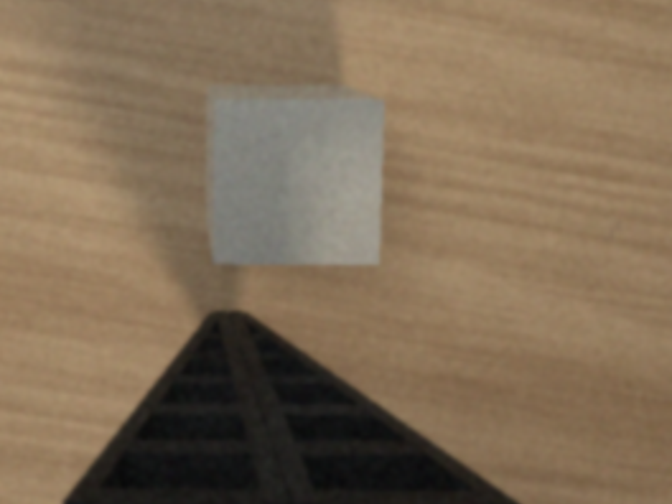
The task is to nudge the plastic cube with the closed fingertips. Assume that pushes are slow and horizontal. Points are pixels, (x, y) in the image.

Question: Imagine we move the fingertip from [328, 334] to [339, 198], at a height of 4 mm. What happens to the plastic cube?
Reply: It slides, and turns counterclockwise by about 20° (seen from above).
